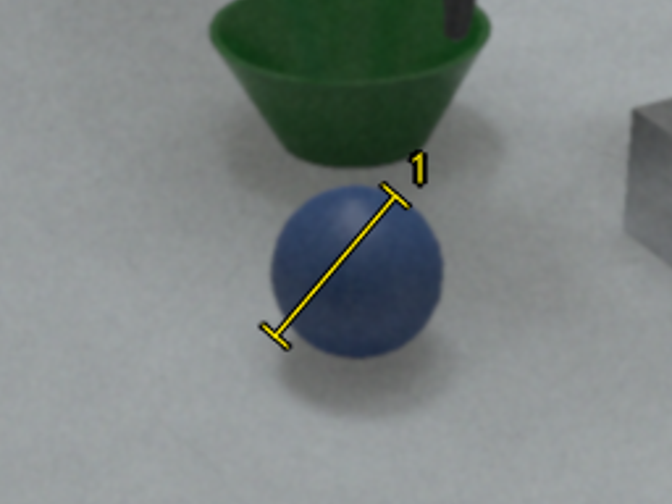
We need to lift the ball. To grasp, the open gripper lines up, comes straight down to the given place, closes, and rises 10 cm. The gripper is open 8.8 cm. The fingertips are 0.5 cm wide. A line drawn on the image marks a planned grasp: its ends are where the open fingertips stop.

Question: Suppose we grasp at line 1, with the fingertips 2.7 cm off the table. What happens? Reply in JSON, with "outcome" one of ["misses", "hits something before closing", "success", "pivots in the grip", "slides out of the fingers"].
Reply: {"outcome": "success"}
